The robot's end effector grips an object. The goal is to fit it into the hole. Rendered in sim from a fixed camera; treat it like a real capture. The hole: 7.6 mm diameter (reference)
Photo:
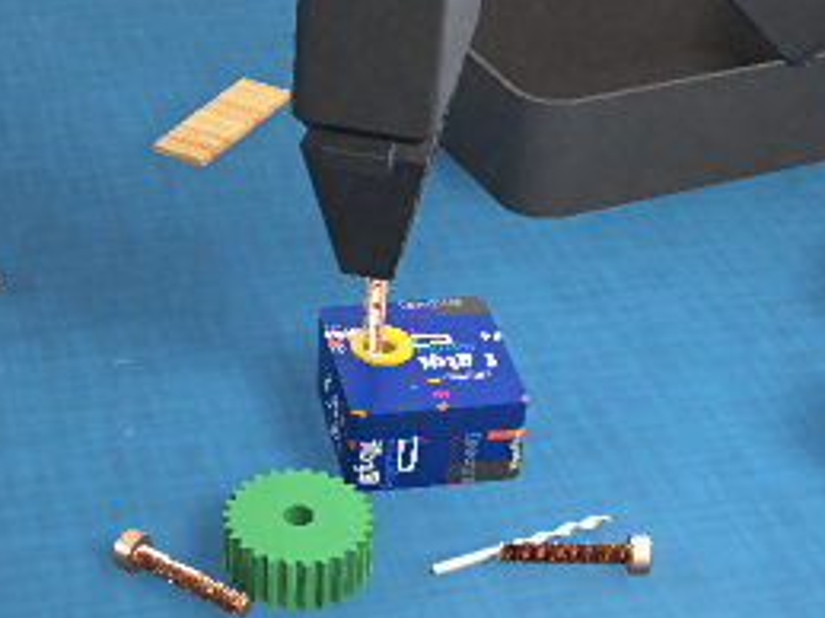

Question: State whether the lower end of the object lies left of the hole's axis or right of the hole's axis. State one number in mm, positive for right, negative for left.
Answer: -2.7
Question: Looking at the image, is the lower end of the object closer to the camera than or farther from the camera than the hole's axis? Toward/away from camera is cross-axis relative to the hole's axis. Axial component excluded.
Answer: closer
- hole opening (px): (382, 343)
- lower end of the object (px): (372, 350)
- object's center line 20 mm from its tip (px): (375, 293)
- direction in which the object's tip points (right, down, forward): [-0.03, 0.83, 0.55]
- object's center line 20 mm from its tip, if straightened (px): (375, 293)
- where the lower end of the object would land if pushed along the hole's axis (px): (372, 354)
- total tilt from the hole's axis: 0.0°
